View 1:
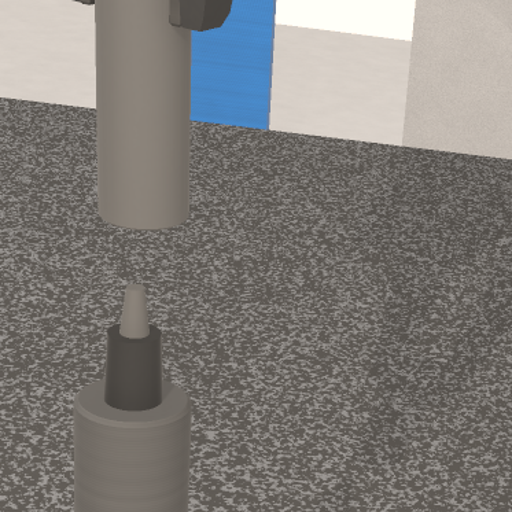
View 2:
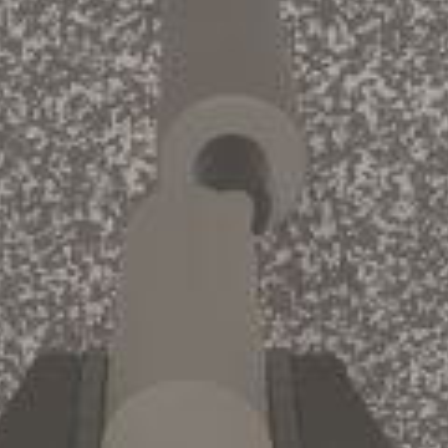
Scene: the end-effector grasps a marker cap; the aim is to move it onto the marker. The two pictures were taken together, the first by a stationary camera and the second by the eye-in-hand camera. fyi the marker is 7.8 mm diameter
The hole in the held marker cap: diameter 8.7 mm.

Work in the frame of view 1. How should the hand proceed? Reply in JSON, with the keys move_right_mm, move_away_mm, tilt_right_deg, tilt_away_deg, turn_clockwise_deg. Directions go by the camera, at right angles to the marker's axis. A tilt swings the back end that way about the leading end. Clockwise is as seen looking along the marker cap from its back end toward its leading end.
{"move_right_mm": -0.9, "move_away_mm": 6.2, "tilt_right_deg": 1, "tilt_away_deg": 2, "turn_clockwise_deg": 0}
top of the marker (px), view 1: [135, 287]
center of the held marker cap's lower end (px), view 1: [143, 215]
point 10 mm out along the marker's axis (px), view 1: [136, 214]
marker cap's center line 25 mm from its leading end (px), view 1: [143, 13]
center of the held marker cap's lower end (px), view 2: [187, 246]
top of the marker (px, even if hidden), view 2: [236, 236]
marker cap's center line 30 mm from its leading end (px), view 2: [186, 415]
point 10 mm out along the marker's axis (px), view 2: [239, 283]
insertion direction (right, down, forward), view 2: [0.00, -0.46, 0.89]
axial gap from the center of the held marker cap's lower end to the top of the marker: 12.2 mm
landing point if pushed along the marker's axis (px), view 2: [187, 190]
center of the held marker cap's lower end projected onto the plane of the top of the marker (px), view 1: [142, 305]
